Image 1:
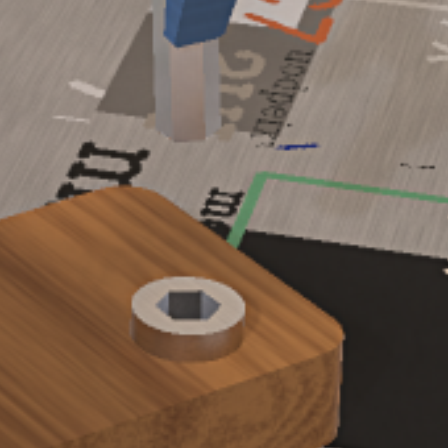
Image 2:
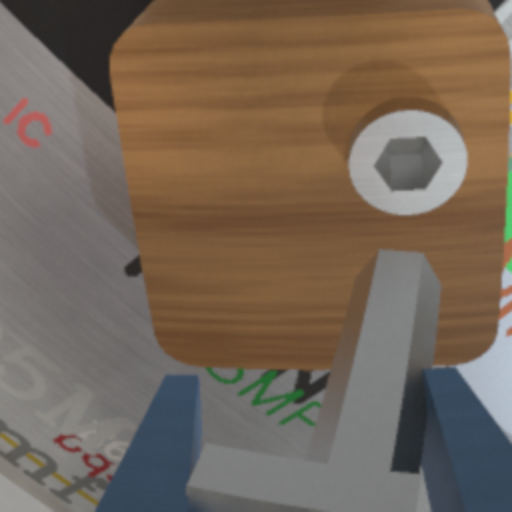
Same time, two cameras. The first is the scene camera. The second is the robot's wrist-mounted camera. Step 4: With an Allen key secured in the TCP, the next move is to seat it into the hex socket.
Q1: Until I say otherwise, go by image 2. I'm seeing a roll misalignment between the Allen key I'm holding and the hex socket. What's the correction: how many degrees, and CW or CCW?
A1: 5° CCW

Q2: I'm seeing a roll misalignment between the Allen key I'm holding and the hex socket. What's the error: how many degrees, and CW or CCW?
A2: 5° CW

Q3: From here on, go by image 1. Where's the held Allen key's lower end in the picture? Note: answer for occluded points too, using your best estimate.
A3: [188, 132]

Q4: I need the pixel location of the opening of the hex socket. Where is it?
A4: [188, 305]

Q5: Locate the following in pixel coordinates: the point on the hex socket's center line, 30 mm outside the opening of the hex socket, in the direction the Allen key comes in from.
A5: [196, 113]

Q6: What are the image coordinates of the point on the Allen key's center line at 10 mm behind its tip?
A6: [186, 64]

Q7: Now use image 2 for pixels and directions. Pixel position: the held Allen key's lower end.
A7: [398, 278]

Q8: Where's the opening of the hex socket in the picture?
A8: [408, 164]

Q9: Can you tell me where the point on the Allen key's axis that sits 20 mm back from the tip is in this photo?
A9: [373, 412]

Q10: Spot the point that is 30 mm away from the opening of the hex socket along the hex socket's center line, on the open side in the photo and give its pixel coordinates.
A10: [419, 301]

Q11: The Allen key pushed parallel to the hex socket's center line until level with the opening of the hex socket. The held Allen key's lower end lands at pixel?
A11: [393, 163]

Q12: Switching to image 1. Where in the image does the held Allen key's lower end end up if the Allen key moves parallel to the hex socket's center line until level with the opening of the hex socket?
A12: [181, 298]

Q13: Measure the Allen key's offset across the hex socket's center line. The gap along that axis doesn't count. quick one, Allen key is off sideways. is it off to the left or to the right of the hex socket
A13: to the left
